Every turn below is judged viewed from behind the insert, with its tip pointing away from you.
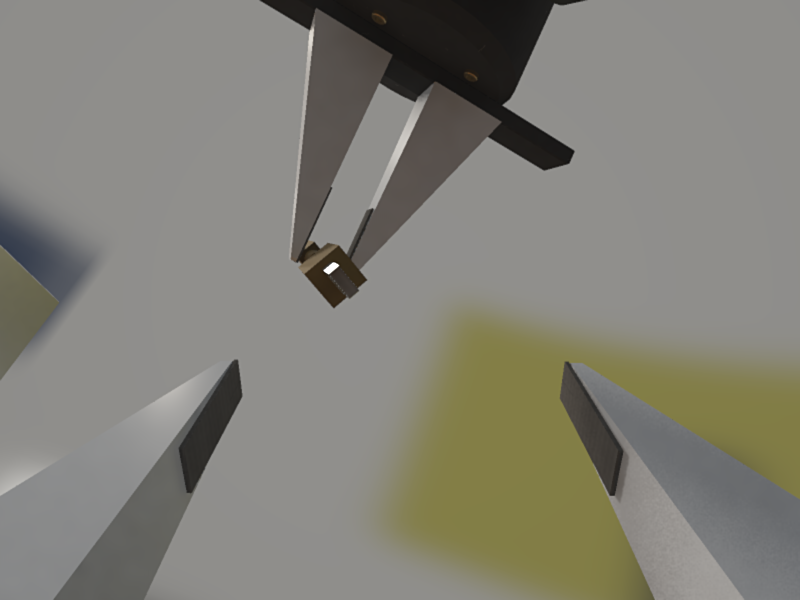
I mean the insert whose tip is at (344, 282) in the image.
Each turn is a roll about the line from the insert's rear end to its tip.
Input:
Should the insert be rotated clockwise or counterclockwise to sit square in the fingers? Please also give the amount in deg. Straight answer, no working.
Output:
Clockwise, 25°

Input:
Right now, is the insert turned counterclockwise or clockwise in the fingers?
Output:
Counterclockwise
